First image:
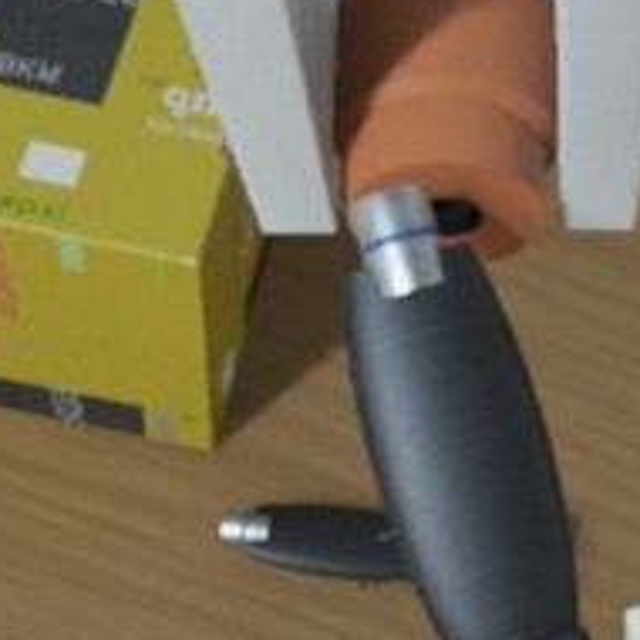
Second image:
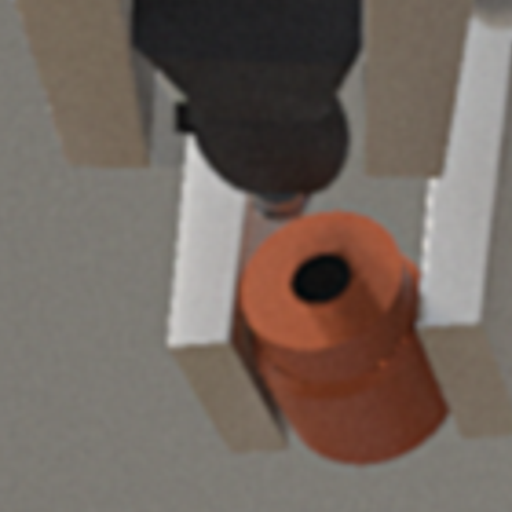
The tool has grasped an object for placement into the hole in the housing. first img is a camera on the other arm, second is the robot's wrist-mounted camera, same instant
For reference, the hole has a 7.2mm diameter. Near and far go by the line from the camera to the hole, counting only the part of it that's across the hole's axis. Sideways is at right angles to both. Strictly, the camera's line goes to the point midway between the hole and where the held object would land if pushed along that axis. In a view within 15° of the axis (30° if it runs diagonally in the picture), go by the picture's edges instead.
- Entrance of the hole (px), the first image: [445, 217]
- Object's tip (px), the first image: [386, 196]
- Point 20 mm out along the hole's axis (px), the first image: [443, 411]
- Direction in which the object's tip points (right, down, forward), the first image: [-0.28, -0.96, -0.05]
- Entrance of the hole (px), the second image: [321, 279]
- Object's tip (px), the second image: [280, 192]
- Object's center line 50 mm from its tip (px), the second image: [257, 51]
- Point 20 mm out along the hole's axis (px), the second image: [267, 166]
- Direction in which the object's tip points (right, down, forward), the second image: [-0.05, 0.07, 1.00]
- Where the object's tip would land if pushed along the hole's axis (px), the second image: [290, 212]
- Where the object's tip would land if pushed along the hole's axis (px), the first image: [387, 160]
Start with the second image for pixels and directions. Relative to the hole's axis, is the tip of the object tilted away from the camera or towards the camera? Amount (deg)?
Away, 28°
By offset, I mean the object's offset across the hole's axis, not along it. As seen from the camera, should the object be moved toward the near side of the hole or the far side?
near
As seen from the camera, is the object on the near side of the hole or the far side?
far
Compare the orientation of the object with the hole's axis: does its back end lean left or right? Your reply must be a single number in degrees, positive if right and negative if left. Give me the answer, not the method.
4
